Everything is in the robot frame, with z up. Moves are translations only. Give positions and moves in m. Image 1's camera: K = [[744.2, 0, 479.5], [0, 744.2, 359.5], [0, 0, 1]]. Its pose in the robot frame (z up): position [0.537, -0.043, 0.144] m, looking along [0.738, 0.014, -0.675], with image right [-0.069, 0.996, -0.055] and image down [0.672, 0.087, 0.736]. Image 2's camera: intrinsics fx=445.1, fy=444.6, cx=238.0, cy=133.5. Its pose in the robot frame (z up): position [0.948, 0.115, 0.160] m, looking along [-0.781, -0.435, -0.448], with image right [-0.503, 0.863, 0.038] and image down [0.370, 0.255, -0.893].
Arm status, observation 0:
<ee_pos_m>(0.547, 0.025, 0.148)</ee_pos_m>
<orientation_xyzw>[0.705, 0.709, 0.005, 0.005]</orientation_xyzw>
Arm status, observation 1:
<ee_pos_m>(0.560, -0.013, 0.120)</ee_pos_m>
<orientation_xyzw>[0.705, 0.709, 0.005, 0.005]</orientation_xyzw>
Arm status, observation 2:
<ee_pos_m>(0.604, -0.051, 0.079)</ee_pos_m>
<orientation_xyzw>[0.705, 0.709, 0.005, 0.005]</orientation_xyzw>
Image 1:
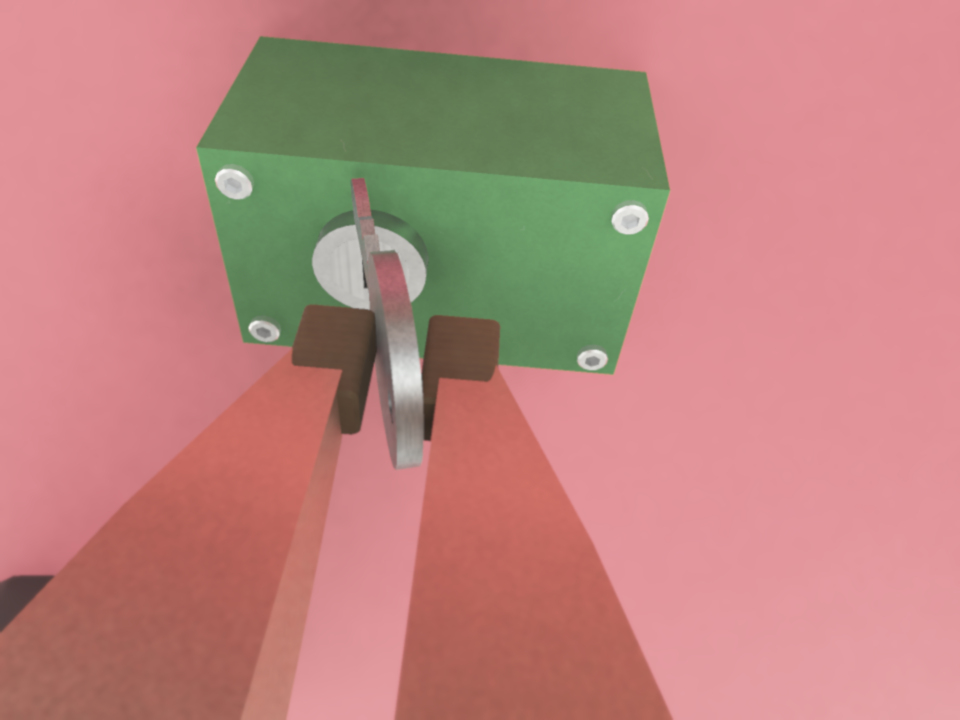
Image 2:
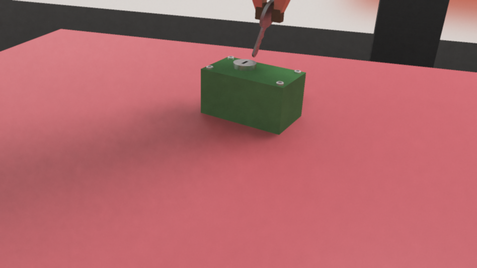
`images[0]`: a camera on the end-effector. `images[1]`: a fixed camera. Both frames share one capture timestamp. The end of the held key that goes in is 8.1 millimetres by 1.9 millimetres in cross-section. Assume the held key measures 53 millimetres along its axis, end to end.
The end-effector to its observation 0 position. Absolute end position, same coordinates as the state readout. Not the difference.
(0.547, 0.025, 0.148)

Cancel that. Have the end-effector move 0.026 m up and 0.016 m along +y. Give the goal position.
(0.604, -0.035, 0.105)
